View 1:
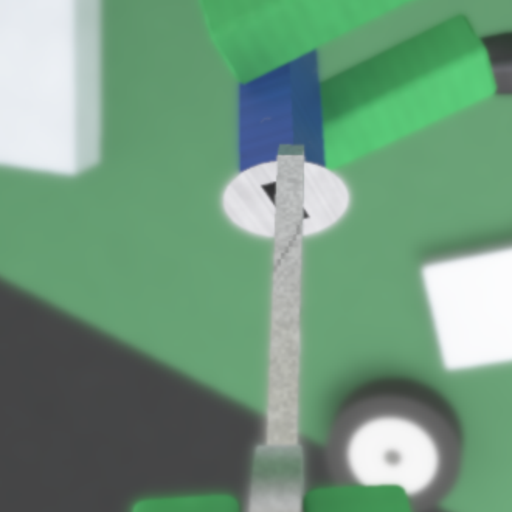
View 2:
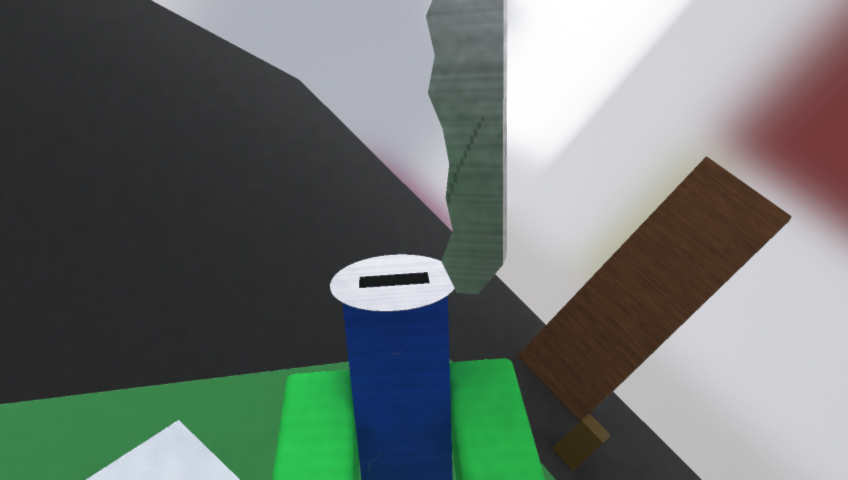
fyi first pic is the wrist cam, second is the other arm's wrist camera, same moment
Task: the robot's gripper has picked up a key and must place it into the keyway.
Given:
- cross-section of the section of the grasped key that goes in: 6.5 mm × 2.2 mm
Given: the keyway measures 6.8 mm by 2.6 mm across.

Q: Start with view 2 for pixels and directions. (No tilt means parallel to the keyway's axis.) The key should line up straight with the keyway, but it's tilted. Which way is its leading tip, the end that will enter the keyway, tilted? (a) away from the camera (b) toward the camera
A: b
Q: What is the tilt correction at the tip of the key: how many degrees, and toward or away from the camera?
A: 4° away from the camera
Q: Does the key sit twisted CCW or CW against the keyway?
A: It sits twisted 20° CW.
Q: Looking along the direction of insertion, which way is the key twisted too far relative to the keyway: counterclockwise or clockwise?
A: clockwise
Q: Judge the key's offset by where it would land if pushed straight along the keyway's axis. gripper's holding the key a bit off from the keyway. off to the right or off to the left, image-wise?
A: to the right
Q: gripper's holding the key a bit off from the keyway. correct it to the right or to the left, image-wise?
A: to the left
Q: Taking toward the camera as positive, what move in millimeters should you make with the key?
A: -2.9 mm
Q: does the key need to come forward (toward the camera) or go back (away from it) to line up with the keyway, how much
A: back, 2.9 mm
